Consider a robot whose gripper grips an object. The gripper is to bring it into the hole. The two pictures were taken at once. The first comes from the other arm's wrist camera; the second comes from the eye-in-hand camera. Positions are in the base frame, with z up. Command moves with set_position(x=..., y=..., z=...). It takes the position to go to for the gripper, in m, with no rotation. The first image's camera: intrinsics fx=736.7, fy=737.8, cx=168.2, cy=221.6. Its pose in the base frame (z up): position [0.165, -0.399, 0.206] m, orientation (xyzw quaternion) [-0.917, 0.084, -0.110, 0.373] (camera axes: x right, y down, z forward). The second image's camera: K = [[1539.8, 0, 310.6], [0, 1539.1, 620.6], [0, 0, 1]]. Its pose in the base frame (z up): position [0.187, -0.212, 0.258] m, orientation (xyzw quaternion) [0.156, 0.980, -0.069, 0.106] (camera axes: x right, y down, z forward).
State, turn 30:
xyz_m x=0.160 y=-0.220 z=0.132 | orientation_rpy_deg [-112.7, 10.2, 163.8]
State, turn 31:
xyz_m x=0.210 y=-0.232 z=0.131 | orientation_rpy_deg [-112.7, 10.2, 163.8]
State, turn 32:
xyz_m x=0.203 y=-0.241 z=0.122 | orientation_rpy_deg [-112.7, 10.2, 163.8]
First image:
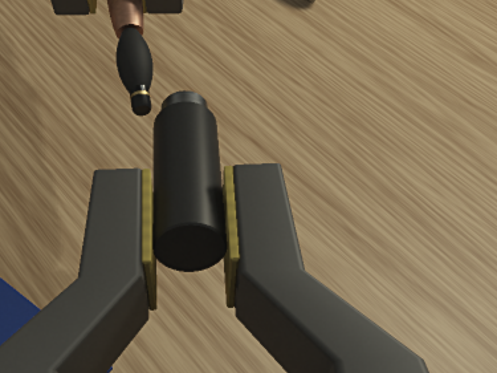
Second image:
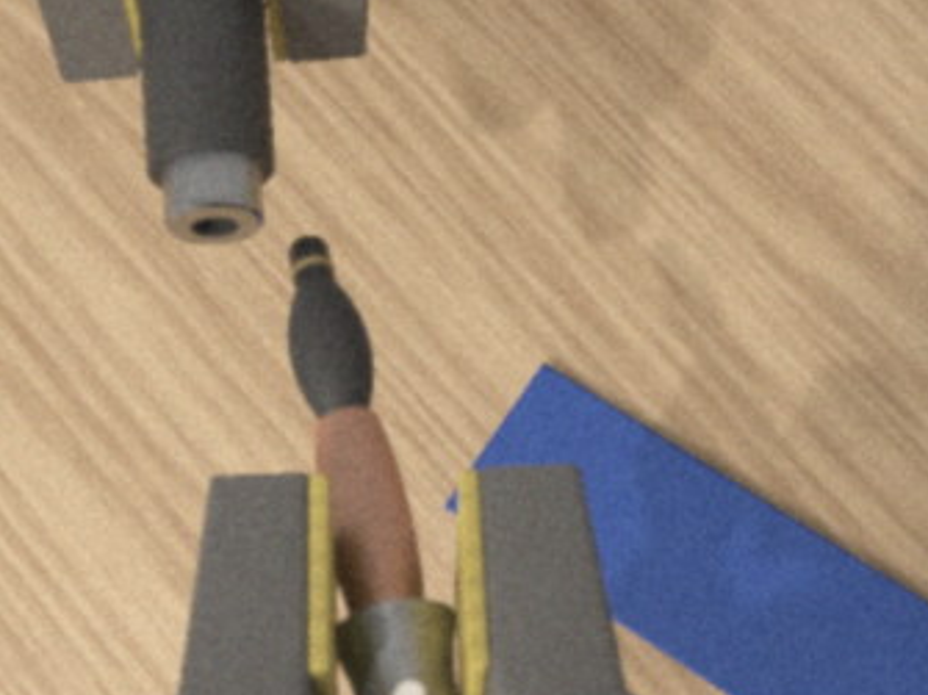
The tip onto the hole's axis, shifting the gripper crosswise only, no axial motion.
set_position(x=0.211, y=-0.243, z=0.125)

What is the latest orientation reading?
[-112.7, 10.2, 163.8]
